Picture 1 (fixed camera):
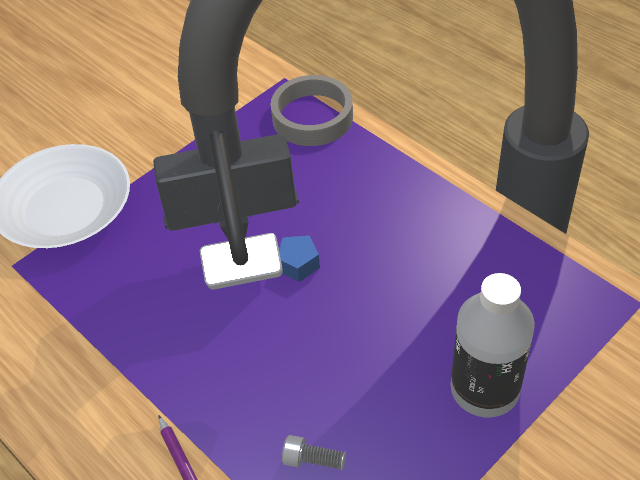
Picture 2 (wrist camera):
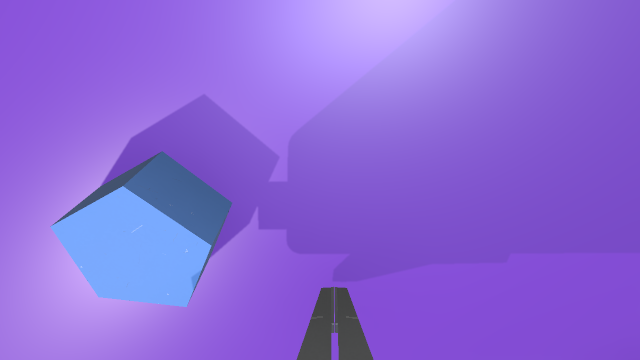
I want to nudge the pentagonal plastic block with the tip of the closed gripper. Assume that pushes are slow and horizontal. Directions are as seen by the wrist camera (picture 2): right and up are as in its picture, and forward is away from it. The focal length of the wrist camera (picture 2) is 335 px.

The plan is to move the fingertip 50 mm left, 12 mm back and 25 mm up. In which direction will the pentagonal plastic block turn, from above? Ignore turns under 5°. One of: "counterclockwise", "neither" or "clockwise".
neither

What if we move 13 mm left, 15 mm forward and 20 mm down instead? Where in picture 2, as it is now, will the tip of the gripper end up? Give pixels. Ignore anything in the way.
(299, 328)

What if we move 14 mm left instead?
(294, 291)

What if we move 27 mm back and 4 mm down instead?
(338, 337)
